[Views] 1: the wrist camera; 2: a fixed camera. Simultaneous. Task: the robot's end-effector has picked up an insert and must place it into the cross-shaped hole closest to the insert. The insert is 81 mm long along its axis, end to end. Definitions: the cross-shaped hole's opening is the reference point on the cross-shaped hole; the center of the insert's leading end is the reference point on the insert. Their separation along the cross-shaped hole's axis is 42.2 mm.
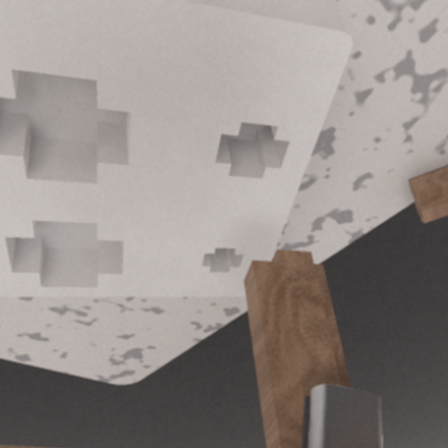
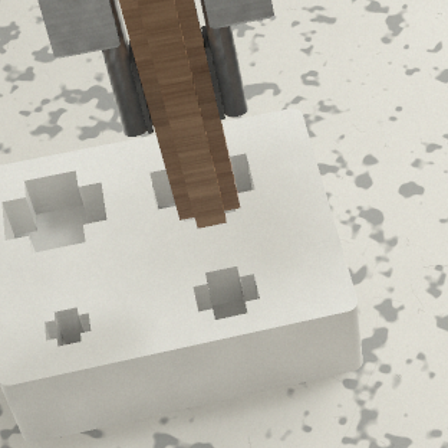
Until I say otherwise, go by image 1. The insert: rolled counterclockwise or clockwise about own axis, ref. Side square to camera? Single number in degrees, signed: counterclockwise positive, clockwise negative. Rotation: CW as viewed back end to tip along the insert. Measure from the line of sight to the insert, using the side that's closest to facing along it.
-23
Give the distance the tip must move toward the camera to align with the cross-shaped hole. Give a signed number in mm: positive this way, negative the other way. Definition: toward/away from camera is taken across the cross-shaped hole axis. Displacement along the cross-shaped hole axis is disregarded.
0.4
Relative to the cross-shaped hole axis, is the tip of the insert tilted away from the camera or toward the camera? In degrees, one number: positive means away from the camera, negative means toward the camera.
-1
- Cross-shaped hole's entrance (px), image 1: [252, 152]
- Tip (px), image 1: [283, 272]
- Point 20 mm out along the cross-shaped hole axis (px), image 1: [263, 204]
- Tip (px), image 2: [208, 203]
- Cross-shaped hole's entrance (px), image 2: [226, 292]
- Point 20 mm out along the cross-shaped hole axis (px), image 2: [217, 250]
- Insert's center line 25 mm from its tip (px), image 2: [192, 141]
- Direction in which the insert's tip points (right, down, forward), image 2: [0.06, 0.66, 0.75]
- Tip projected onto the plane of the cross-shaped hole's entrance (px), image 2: [227, 295]
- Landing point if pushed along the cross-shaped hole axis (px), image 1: [256, 152]
